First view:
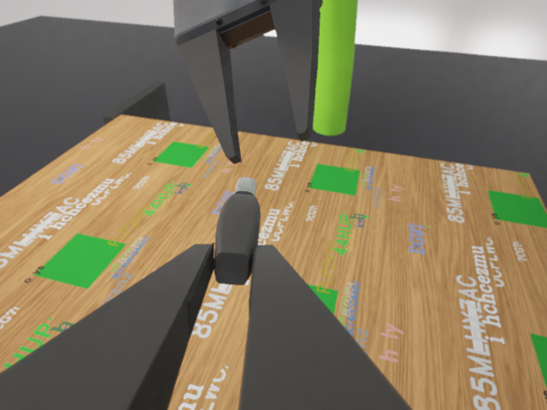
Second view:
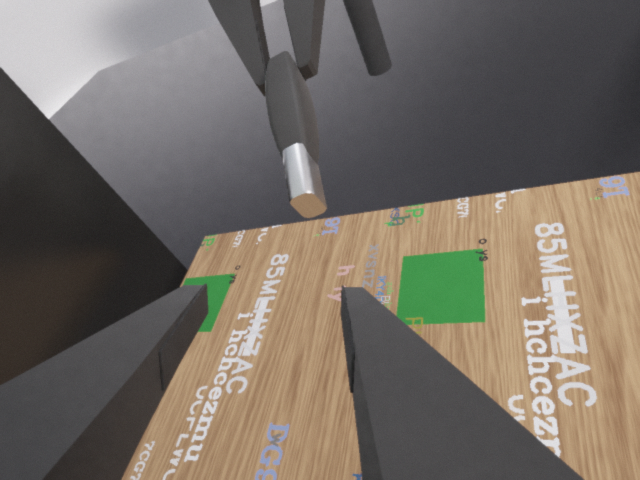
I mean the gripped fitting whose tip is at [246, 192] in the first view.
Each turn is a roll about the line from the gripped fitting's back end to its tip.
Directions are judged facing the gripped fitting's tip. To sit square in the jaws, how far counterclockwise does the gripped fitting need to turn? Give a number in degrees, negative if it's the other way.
-5
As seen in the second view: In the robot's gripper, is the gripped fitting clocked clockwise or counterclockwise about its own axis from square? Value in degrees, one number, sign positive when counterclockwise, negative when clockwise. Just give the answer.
+5
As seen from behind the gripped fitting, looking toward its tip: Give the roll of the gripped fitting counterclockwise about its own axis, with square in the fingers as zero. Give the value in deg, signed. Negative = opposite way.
-5
